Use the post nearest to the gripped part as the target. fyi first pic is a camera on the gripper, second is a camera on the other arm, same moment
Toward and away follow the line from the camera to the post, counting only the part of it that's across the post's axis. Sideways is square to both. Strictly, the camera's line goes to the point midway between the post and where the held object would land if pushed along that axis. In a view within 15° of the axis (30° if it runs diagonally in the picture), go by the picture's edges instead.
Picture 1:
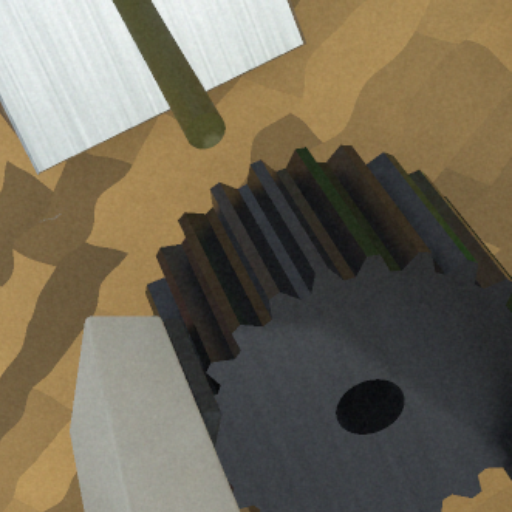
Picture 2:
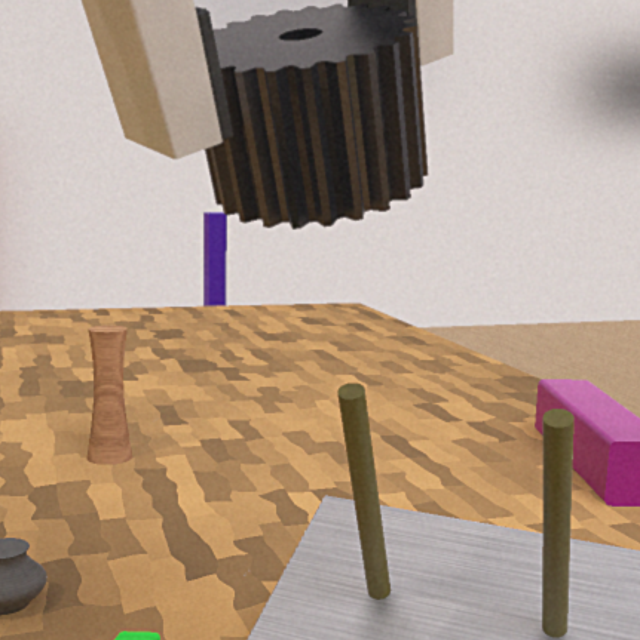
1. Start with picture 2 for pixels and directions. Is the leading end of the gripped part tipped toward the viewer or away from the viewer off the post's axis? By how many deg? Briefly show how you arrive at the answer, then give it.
If it were straight, the gripped part would be seen about 67° from end-on
It's seen about 67° from end-on
Its tail end leans 67 - 67 = 0°
=> 0 deg
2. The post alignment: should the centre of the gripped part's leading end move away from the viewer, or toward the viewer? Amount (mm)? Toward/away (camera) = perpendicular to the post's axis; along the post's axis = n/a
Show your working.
Picture 2: leading end at (321, 180), post at (351, 390)
Picture 1: leading end at (301, 288), post at (205, 131)
Let g be the gap along the axis, d the offset away from picture 2's camera, and s the offset to the right in picture 2
s ≈ -0.1 mm
In picture 2 it looks 33.5 mm out along the axis: 0.81 g + 0.59 d = 33.5
In picture 1 it looks 0.6 mm across the axis (right is positive): -0.94 d - 0.34 s = 0.6
Solving: g = 41.8 mm, d = -0.6 mm
=> Away, 0.6 mm
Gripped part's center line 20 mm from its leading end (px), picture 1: (361, 391)
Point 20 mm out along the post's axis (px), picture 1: (245, 200)
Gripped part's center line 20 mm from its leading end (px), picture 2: (303, 53)
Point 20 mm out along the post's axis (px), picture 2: (338, 297)
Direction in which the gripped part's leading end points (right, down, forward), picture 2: [0.11, 0.83, 0.55]
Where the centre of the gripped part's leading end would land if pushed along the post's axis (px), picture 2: (351, 392)
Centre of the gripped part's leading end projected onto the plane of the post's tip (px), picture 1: (209, 128)
